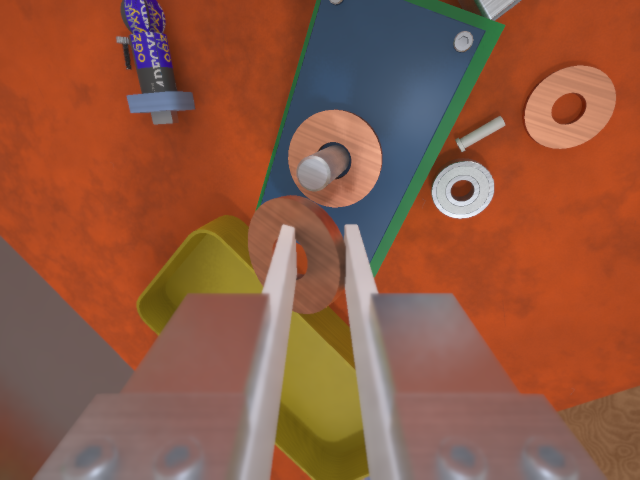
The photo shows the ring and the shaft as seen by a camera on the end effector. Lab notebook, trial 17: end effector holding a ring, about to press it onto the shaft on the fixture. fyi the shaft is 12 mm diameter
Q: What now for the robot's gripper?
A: Tilt the ring's tail end 21° right, pivoting on its leading end. Move the ring 2 mm right and 25 mm toward the top of the picture. Then push it straight on.
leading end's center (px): (299, 253)
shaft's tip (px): (312, 174)
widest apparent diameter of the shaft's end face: 31 px
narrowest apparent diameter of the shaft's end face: 29 px
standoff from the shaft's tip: 9 mm
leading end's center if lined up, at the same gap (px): (304, 179)
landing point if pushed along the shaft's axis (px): (307, 243)
